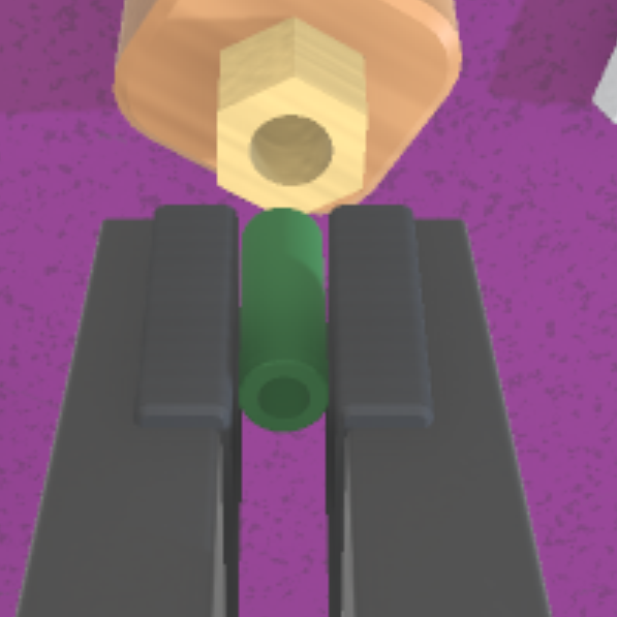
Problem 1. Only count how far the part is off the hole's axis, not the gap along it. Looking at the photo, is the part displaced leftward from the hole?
Yes
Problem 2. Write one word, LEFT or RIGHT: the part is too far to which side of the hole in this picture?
LEFT
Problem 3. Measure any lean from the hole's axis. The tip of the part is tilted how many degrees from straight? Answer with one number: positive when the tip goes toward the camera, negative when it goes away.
-2°
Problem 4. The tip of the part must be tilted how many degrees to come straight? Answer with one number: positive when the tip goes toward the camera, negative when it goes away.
+2°
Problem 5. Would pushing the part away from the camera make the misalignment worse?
Yes
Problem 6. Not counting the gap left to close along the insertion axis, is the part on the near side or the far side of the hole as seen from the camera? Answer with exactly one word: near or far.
far
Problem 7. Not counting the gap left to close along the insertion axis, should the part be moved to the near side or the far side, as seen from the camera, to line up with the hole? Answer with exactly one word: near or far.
near
